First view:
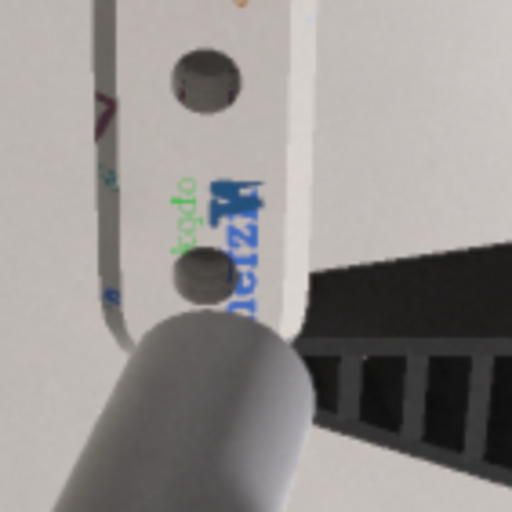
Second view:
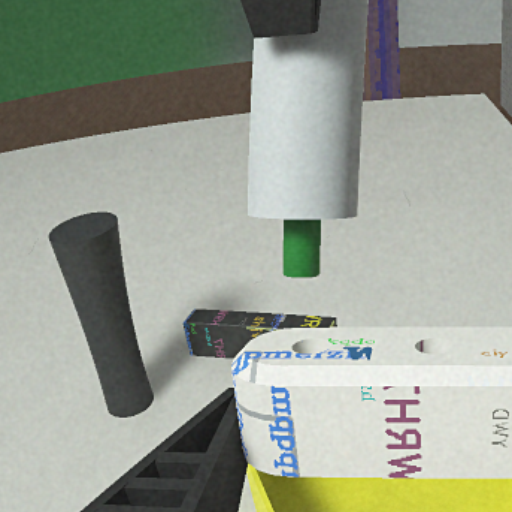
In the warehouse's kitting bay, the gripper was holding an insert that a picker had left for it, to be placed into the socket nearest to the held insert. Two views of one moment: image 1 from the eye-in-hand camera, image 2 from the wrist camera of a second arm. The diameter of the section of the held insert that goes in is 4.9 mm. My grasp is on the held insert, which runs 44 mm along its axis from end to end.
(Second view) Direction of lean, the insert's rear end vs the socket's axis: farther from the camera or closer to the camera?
Farther
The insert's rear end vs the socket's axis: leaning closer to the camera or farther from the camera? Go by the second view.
Farther
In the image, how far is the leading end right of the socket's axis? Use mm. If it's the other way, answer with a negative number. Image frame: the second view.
-0.6
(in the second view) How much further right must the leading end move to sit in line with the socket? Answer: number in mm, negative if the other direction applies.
0.6
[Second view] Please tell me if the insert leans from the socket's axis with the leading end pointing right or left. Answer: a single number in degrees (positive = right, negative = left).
-5
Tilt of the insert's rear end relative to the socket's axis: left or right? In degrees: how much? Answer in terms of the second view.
5° right
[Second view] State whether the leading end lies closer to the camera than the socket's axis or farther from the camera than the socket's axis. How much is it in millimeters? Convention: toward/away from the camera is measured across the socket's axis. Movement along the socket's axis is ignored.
2.9 mm closer
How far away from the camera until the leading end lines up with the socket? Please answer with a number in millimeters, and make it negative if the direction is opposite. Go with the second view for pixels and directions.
2.9
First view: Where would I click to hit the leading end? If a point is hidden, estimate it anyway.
[237, 347]
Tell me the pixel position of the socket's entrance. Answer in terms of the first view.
[205, 276]
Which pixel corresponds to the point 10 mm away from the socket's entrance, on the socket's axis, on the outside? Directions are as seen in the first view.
[200, 338]
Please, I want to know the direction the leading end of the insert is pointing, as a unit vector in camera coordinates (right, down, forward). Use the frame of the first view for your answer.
[0.20, -0.51, 0.84]
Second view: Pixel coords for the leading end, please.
[301, 275]
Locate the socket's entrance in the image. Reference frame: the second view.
[311, 346]
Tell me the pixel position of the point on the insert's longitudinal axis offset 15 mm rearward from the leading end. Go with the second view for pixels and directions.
[304, 159]
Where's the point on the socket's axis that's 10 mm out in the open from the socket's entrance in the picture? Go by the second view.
[306, 277]
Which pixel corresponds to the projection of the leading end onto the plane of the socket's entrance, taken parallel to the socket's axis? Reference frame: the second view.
[307, 354]
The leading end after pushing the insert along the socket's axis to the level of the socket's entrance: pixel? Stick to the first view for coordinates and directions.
[241, 277]
